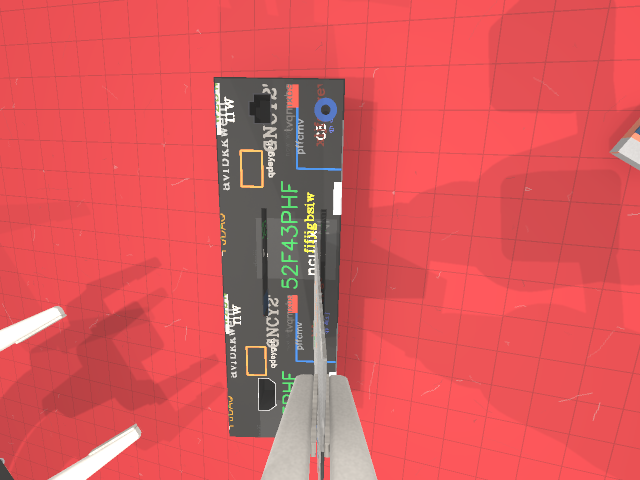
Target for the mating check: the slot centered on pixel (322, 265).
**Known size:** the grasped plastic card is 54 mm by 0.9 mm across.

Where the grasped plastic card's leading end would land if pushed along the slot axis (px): (315, 290)

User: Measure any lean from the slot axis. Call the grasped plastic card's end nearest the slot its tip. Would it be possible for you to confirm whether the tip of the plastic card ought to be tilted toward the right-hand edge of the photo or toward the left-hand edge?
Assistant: It ought to be tilted toward the right-hand edge.

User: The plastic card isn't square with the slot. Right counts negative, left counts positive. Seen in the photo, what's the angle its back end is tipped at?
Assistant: -3°
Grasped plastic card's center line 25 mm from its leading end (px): (316, 320)
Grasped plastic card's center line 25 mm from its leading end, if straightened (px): (313, 314)

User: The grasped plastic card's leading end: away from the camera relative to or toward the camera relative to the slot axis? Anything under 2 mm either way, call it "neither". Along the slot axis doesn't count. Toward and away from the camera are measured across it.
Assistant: Away

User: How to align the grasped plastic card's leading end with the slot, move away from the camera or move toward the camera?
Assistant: Toward

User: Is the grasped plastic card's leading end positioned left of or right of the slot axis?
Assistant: Left

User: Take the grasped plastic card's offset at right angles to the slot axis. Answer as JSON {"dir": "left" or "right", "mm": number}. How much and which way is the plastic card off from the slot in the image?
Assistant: {"dir": "left", "mm": 3.0}

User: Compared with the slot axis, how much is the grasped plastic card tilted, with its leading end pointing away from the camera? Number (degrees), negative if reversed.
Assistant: -6

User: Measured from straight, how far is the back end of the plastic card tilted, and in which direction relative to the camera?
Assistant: 6°, away from the camera
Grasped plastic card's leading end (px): (315, 293)
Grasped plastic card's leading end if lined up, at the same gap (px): (322, 267)
